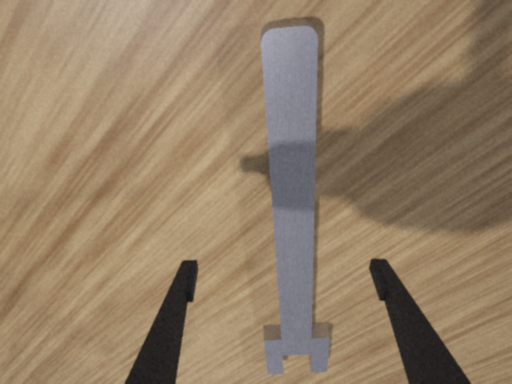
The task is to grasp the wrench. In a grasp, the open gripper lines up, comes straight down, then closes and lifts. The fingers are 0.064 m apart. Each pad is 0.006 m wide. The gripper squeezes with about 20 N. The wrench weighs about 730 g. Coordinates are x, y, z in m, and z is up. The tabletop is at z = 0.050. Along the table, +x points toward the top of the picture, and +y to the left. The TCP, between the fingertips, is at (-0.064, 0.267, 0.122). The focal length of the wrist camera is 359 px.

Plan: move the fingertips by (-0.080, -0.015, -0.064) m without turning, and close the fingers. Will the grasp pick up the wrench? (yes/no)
yes

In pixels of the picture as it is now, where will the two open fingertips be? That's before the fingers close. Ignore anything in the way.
(245, 272) and (343, 271)

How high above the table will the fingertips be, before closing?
0.008 m

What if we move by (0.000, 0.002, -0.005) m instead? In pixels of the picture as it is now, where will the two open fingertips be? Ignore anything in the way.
(194, 254) and (360, 253)

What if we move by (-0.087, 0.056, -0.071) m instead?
(140, 271) and (234, 270)

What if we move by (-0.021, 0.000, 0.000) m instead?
(202, 298) and (359, 297)

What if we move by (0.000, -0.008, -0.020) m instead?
(223, 227) and (376, 226)

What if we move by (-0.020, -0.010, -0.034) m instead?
(231, 238) and (363, 237)

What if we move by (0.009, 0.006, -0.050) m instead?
(197, 170) and (333, 168)

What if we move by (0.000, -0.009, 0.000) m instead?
(221, 263) and (392, 262)

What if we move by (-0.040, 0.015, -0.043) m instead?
(187, 254) and (306, 253)
